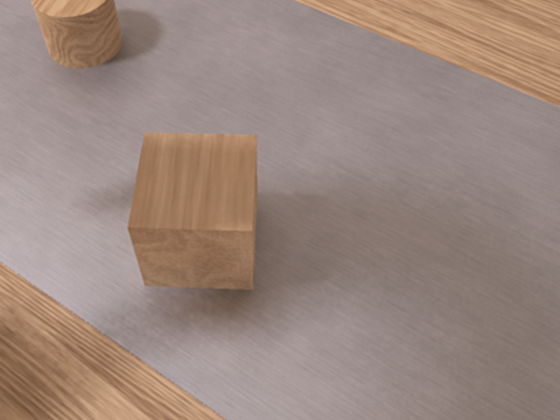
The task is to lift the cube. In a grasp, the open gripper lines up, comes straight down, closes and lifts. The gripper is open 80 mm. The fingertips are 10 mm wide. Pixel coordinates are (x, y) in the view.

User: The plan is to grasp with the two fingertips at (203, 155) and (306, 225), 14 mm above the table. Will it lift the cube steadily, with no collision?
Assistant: No.
